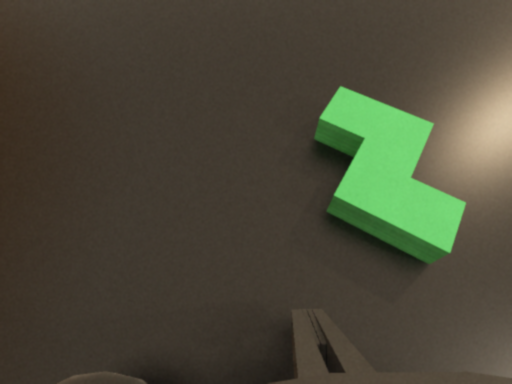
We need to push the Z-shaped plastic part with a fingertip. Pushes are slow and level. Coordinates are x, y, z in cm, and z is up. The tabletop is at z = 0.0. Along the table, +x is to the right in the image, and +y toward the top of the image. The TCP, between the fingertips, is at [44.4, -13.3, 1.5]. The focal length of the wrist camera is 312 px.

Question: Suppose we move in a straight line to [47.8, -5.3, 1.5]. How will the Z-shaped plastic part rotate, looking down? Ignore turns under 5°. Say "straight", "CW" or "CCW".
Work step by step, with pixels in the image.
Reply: The push goes from [306, 321] to [357, 160].
In the image, it goes mostly up.
The center of mass is at [380, 166]. Projected to the push's height, it's at [384, 161].
The push's line passes left of the center of mass.
Pushing up, left of the center of mass, turns it clockwise.
Answer: CW

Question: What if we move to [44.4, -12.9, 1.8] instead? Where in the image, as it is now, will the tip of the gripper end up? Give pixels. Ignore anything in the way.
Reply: [306, 308]

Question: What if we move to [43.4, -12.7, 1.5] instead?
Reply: [282, 305]
